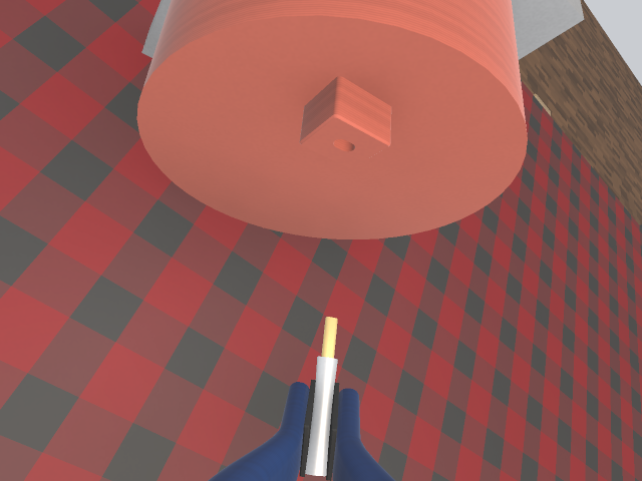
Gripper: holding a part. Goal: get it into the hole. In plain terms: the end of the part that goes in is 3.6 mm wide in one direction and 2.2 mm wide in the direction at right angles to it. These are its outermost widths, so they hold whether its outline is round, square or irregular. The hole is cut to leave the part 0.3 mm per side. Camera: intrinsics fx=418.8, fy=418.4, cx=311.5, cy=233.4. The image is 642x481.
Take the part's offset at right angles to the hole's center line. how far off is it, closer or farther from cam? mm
farther, 59.1 mm
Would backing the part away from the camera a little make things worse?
Yes
